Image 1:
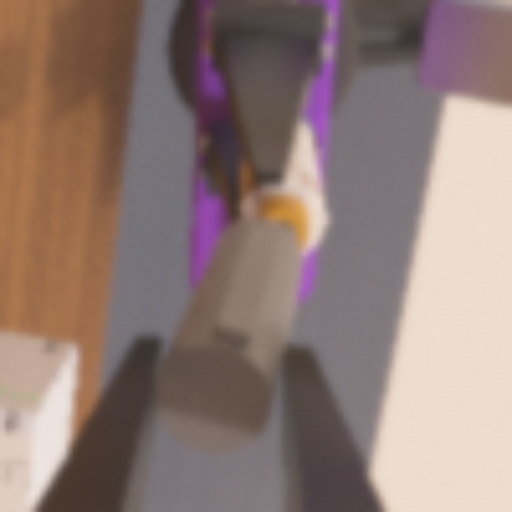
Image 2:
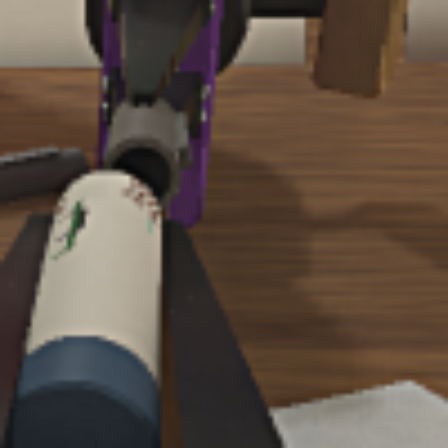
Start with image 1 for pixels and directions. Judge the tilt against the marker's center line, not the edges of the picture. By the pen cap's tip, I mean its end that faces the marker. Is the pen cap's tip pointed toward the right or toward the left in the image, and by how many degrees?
Toward the right, 6°
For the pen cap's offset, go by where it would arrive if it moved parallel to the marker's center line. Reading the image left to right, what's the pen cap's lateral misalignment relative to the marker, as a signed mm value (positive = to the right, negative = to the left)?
-4.8 mm
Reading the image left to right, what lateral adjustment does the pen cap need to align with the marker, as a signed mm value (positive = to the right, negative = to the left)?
+4.8 mm
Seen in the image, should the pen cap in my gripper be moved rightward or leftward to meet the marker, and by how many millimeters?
Rightward, 4.8 mm
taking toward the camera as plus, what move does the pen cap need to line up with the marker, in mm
-5.4 mm
